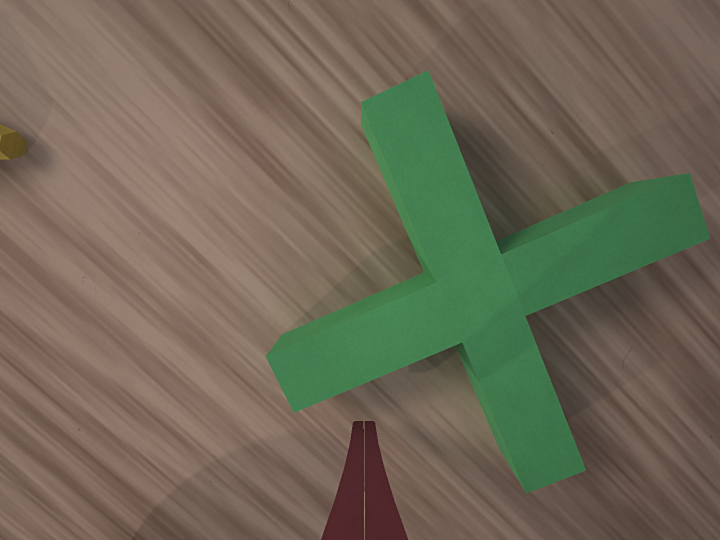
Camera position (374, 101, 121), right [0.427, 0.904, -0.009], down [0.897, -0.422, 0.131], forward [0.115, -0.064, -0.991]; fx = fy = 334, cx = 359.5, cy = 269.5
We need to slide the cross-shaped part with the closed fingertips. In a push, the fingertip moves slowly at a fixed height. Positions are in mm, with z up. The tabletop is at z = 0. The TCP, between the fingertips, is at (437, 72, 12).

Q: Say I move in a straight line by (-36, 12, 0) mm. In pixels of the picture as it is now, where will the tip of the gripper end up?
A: (350, 322)

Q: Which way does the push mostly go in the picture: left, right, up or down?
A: up

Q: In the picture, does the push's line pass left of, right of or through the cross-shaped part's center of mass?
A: Left of it

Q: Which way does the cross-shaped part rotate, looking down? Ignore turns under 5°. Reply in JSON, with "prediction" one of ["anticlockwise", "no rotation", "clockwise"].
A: {"prediction": "clockwise"}
